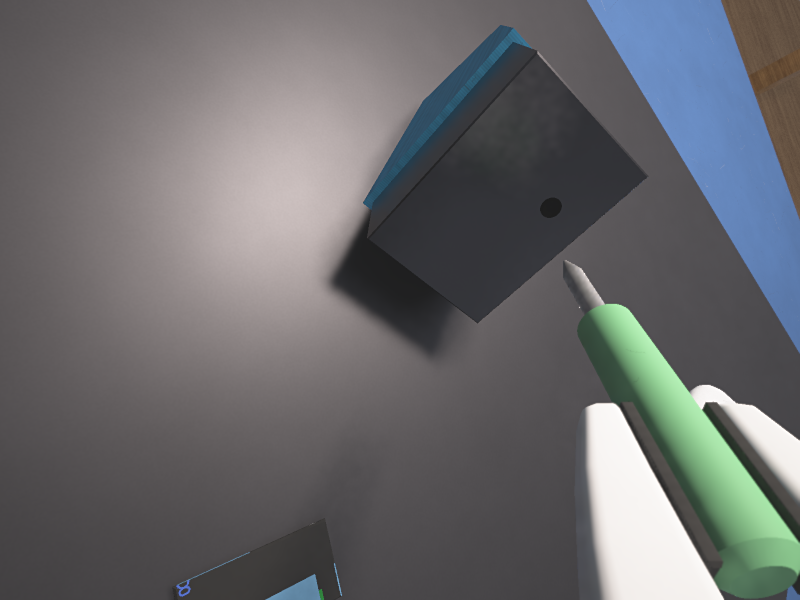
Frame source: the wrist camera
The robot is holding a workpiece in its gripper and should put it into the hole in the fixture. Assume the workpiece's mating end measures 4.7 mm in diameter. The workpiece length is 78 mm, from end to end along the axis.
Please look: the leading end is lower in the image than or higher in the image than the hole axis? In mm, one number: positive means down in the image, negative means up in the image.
2.6
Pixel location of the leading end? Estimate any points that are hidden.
(564, 261)
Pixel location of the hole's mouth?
(550, 207)
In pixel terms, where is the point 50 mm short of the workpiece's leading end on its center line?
(652, 404)
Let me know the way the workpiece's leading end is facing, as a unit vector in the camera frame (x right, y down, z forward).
[0.00, -0.53, 0.85]
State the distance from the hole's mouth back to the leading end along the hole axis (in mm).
29.9 mm
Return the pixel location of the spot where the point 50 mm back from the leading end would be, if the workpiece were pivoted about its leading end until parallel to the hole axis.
(652, 404)
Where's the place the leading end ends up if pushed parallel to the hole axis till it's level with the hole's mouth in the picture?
(536, 215)
